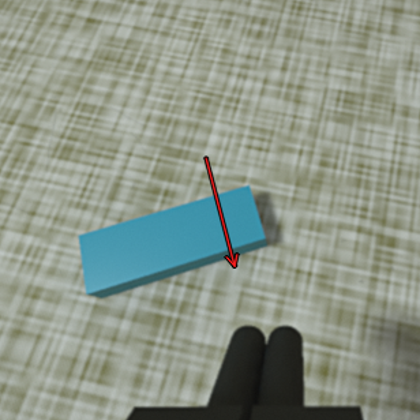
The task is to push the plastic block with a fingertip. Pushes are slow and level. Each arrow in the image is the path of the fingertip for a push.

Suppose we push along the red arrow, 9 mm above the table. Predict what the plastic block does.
It slides, and turns clockwise by about 50° (seen from above).
